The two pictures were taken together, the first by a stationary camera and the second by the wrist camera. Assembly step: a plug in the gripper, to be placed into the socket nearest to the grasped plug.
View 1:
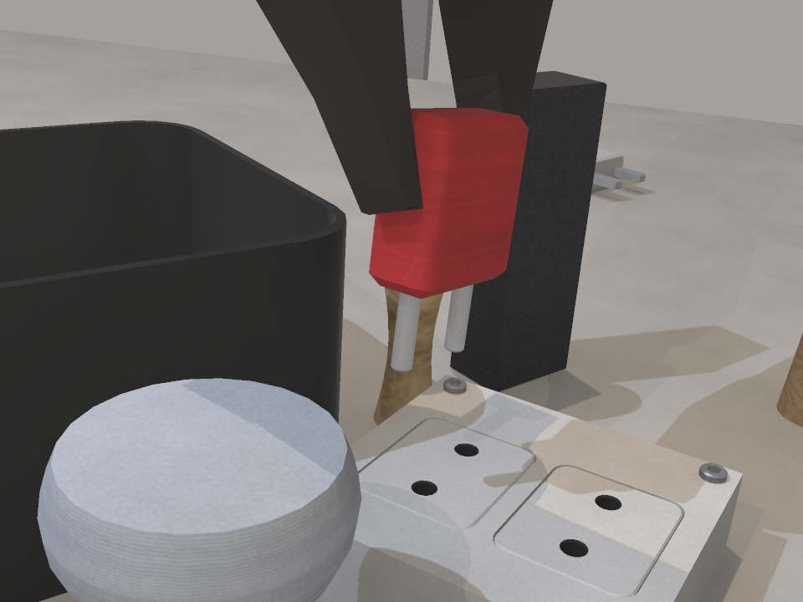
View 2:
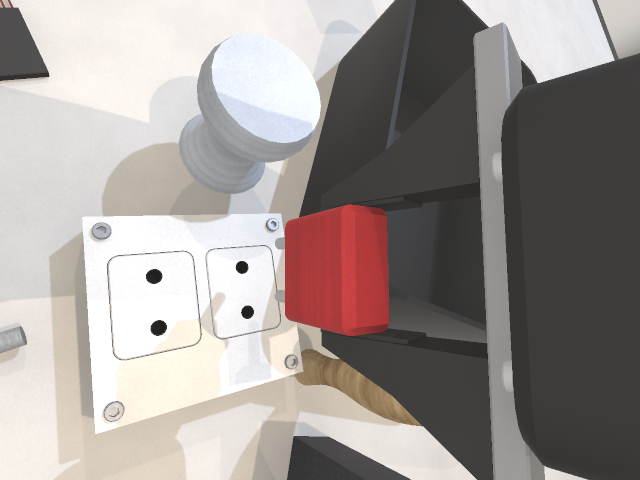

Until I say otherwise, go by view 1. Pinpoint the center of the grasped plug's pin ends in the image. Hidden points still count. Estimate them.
(428, 358)

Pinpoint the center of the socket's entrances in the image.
(446, 468)

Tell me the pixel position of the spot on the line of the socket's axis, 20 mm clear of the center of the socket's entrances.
(453, 388)

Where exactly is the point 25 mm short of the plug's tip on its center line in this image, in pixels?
(444, 242)

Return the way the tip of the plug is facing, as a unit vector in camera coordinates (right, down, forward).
[-0.12, 0.95, 0.29]

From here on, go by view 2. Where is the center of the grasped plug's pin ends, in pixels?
(279, 269)

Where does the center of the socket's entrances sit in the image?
(244, 289)

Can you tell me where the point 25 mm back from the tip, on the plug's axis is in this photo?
(315, 269)

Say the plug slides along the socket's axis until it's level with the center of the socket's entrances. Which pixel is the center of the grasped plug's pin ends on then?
(252, 277)

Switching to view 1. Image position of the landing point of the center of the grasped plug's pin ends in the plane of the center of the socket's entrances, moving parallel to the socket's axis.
(419, 471)

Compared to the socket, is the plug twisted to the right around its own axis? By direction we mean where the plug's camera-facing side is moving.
No

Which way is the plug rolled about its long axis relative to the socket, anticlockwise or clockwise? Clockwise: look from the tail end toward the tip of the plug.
Clockwise

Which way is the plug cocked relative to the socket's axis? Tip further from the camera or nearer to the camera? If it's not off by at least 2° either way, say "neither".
Nearer

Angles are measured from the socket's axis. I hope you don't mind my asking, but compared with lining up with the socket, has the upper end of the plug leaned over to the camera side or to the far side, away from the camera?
Far side

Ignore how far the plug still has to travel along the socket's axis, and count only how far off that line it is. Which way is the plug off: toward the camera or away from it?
Toward the camera, 2.2 mm.

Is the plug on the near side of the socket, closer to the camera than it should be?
Yes

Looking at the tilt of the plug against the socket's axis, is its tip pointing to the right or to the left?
Left

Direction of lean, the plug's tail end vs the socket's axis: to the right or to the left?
Right

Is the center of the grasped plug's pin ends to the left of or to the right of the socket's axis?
Left

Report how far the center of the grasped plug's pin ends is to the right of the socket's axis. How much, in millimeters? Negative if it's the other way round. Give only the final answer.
-5.8

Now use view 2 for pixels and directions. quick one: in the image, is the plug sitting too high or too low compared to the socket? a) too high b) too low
a
